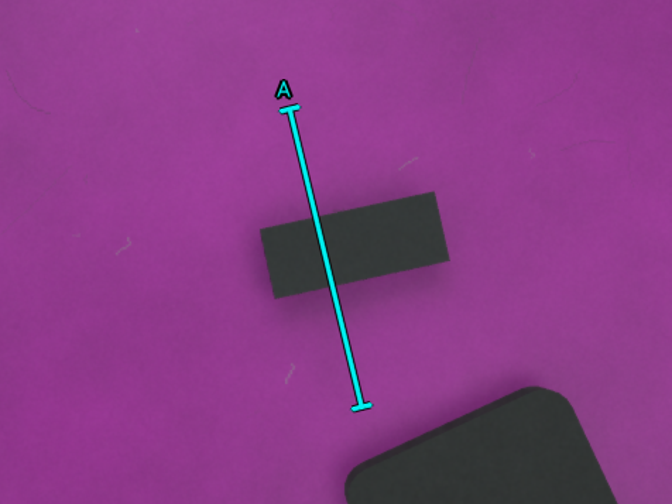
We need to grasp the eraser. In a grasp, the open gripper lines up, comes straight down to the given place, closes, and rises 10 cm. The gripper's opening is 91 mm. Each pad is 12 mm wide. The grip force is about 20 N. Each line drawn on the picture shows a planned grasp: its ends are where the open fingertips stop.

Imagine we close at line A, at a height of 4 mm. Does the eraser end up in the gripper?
Yes.
